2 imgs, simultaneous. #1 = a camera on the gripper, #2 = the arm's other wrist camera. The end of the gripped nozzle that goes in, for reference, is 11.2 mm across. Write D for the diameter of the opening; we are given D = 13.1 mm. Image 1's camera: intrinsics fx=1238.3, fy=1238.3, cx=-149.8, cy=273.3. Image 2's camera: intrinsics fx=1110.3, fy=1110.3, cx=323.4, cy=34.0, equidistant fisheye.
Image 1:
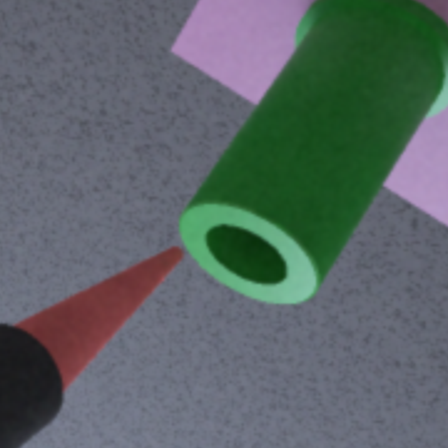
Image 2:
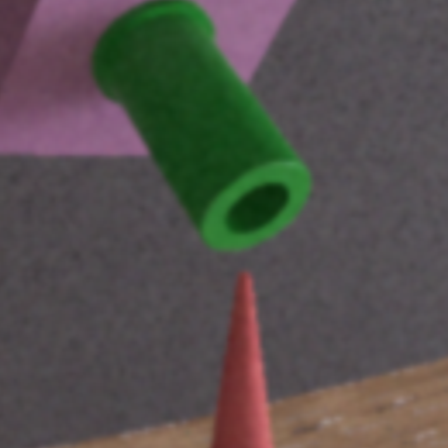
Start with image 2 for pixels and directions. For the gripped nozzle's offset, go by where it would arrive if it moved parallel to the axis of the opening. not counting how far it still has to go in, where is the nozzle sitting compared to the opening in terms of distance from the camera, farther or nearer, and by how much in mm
farther, 3.5 mm

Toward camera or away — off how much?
3.5 mm away from the camera.
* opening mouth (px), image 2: (257, 208)
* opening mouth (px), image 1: (245, 255)
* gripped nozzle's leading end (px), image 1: (176, 253)

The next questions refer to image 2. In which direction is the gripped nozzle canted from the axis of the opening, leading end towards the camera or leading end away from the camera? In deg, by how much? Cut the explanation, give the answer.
away, 12°

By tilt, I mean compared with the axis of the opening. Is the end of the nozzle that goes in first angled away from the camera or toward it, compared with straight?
away
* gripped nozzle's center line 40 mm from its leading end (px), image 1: (24, 368)
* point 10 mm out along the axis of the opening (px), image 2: (285, 250)
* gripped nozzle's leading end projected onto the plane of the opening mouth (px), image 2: (223, 243)
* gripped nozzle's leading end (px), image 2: (243, 275)
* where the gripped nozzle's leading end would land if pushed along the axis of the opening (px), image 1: (203, 213)
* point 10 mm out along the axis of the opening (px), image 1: (212, 305)

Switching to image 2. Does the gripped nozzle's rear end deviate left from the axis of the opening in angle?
yes

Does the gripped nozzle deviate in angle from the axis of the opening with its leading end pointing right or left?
right
